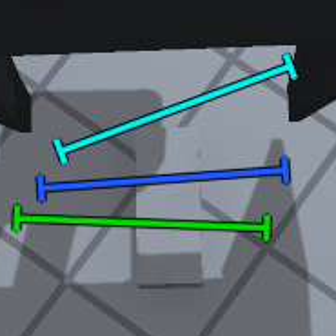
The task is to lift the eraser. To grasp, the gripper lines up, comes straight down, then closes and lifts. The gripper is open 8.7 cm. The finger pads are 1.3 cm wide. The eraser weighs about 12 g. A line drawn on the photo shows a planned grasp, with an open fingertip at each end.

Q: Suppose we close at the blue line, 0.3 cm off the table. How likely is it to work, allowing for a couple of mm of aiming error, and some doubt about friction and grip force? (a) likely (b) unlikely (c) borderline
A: a
